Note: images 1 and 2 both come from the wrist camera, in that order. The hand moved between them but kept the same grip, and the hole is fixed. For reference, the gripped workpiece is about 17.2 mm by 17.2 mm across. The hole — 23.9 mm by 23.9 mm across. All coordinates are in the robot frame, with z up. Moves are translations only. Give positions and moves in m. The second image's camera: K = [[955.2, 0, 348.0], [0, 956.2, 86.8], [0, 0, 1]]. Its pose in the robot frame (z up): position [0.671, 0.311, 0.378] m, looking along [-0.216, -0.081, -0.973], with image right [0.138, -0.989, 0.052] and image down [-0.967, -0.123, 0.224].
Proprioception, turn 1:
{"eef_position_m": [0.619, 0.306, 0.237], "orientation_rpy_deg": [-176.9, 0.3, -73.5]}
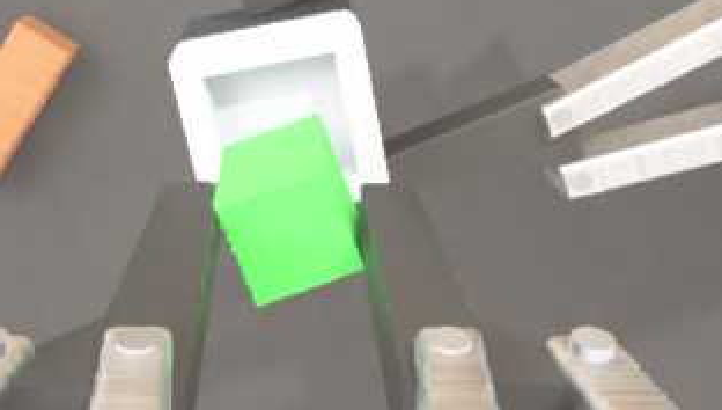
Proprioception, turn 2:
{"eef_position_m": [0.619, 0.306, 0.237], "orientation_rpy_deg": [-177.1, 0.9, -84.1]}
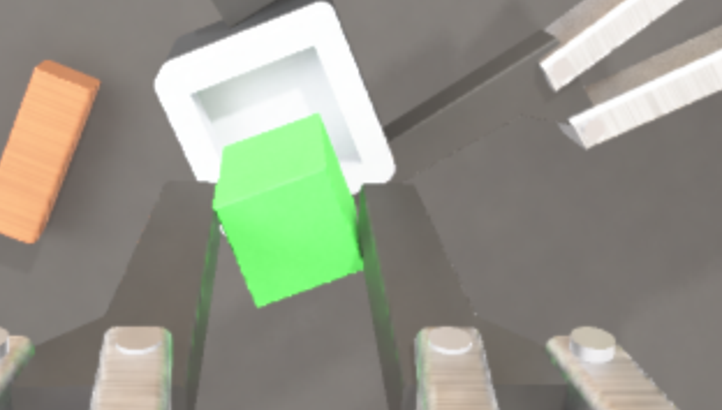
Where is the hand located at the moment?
[0.619, 0.306, 0.237]
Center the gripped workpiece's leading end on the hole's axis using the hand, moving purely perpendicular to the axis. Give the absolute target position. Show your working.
Now at [0.619, 0.306, 0.237]
Move by [0.004, 0.003, 0.000]
x: 0.619 + 0.004 = 0.623
y: 0.306 + 0.003 = 0.309
z: 0.237 + 0.000 = 0.237
Final answer: [0.623, 0.309, 0.237]
